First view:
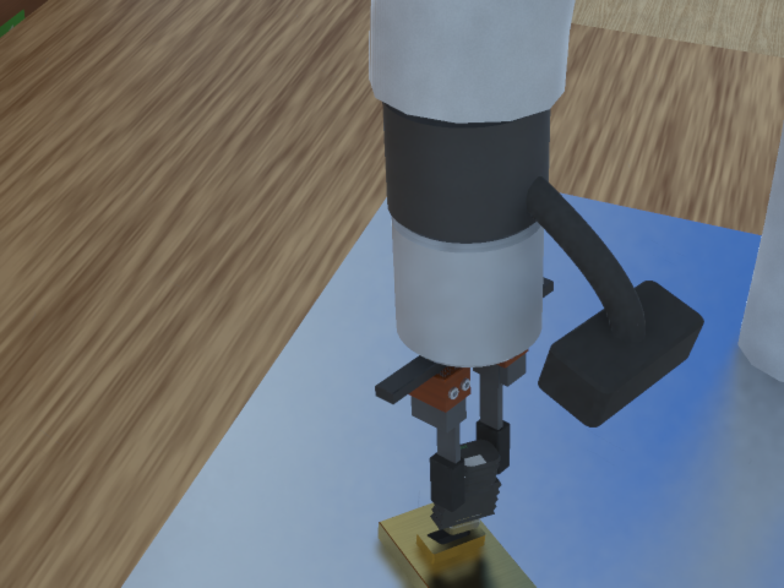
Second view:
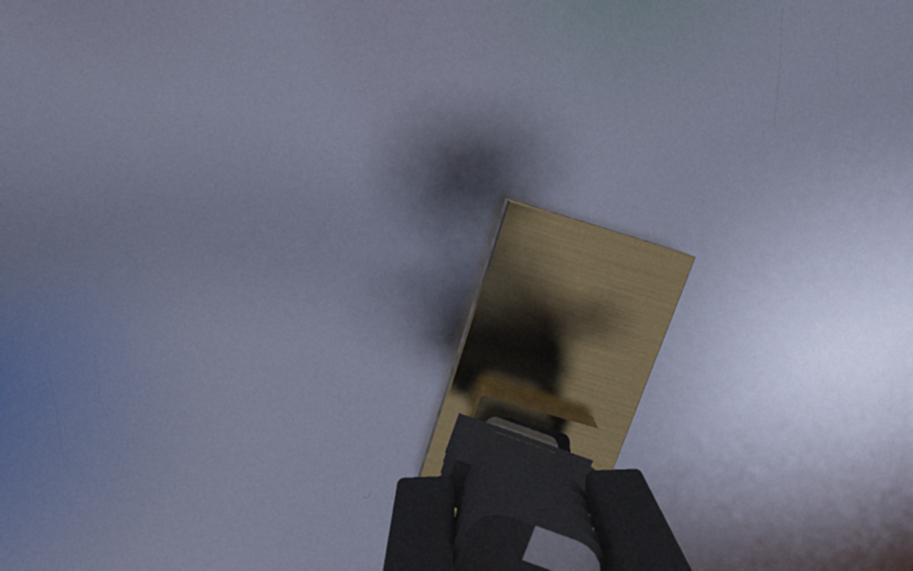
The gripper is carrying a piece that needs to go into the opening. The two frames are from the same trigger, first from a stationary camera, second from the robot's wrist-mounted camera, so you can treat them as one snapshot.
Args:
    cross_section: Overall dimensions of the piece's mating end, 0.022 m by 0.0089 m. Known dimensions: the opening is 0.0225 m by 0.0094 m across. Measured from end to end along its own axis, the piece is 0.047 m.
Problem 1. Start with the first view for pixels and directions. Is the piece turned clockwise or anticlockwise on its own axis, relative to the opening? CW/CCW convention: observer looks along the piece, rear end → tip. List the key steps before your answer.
Across its tip, its midline runs from (442, 530) to (478, 520)
Matched to the opening, that would run from (442, 531) to (478, 519)
So it's rolled about 2° clockwise
Final answer: Clockwise
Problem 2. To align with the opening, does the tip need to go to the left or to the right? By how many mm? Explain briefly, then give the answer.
Tip at (460, 525), opening at (451, 533)
Gap along the axis ≈ 4.4 mm
Pushed straight in, it lands at (459, 532)
Its miss has a component of 8.2 px to the right
Scale that way ≈ 2.09 px/mm
Offset = 8.2 / 2.09 = 3.9 mm
Final answer: Left, 3.9 mm
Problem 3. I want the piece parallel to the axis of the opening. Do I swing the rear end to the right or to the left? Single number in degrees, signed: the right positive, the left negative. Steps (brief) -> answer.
Tip at (460, 525)
30 mm back along its center line: (470, 479)
If it were straight, that would be at (465, 479)
The difference has a component of 4.8 px to the right
At about 2.16 px/mm, that's 4.8 / 2.16 = 2.2 mm
Its rear end leans asin(2.2 / 30) = 4° that way, so its tip points to the left
Final answer: -4
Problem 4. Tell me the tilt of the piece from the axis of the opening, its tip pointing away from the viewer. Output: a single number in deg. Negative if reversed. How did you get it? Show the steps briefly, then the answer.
If it were straight, the piece would be seen about 46° from end-on
It's seen about 46° from end-on
Its rear end leans 46 - 46 = 0°
Final answer: 0
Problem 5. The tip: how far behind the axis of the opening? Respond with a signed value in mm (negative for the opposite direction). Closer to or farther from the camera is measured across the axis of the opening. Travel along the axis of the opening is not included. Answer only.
1.5
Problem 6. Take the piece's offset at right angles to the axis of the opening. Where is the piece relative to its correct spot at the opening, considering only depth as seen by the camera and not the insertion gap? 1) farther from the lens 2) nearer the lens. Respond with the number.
1
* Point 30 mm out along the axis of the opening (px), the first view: (456, 487)
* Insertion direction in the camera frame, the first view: [-0.05, 0.82, 0.58]
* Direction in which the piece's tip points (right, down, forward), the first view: [-0.12, 0.81, 0.57]
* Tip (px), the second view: (517, 443)
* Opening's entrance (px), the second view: (530, 443)
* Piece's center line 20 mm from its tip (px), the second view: (520, 485)
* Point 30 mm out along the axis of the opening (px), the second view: (547, 518)
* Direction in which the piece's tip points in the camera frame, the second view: [0.08, -0.14, 0.99]
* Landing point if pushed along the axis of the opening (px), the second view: (516, 434)
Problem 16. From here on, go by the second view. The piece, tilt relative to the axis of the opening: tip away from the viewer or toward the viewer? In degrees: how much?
Away, 4°
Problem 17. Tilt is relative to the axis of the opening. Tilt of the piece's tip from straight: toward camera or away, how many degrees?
Away, 4°
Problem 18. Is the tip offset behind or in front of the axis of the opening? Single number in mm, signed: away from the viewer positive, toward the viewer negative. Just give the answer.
-2.9
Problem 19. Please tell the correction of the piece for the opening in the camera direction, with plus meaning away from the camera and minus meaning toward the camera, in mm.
+2.9 mm
